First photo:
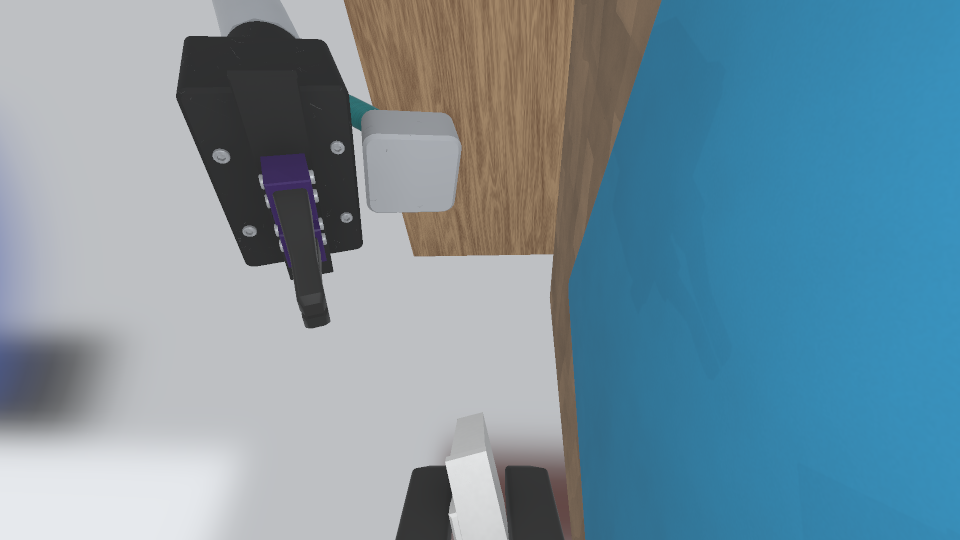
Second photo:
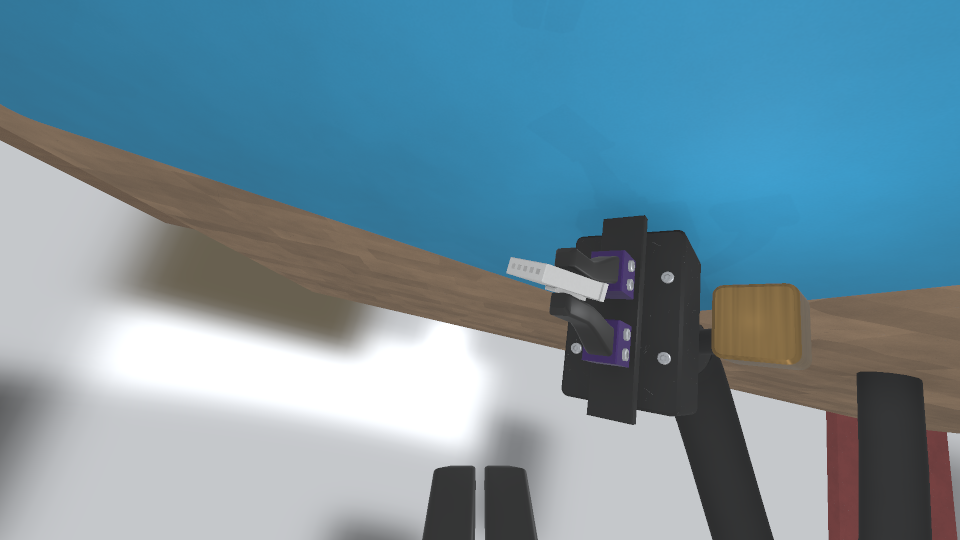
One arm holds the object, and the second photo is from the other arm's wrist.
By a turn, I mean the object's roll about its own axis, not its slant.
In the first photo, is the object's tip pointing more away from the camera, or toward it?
Away
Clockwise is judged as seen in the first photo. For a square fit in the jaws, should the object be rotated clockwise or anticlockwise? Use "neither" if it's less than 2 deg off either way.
Clockwise
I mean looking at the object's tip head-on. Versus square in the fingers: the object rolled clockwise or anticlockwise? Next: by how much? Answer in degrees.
Clockwise, 14 deg
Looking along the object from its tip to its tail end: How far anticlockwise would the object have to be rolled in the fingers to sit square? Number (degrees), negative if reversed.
14
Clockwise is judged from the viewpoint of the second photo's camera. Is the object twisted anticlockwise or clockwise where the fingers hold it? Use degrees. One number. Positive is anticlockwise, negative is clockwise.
-14
